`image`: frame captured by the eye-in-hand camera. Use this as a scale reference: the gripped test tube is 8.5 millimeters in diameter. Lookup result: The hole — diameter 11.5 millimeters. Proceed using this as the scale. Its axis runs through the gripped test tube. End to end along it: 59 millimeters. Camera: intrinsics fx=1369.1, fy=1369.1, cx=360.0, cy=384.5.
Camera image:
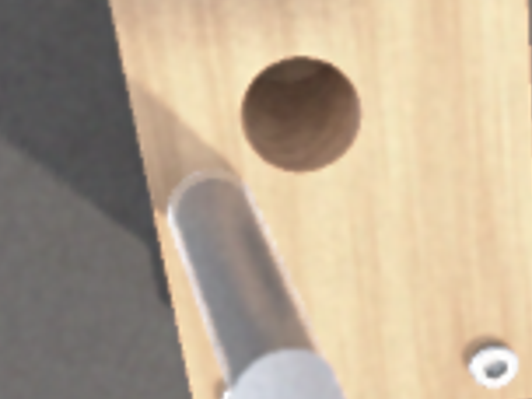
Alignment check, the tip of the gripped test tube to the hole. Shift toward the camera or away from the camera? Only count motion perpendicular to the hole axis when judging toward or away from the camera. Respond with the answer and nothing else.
Toward
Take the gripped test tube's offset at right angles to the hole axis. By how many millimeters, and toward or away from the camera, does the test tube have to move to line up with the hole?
7.8 mm toward the camera.
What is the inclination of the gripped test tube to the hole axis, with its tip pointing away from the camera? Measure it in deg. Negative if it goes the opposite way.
-8
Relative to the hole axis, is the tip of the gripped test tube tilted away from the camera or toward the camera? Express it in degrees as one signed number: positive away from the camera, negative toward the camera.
-8
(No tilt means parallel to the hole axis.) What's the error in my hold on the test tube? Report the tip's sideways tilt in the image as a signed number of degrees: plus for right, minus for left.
-11°
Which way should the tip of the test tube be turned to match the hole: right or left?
Right
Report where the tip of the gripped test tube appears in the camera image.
(209, 204)
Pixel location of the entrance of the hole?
(301, 115)
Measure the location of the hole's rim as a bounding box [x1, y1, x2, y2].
[240, 56, 361, 172]
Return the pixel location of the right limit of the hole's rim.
(361, 111)
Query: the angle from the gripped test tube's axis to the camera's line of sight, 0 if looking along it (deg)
33 deg
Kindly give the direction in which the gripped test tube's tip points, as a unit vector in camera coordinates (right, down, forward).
[-0.29, -0.61, 0.74]
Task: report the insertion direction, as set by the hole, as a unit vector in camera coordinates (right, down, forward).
[-0.10, -0.52, 0.85]
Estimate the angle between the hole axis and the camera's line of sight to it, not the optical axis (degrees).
20 deg
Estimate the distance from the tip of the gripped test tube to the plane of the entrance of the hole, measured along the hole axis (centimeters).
0.11 cm
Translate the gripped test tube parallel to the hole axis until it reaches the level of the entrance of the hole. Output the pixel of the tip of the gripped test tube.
(209, 200)
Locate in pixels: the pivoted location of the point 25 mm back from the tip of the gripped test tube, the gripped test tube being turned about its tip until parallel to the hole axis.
(210, 330)
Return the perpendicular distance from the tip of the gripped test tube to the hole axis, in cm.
1.22 cm
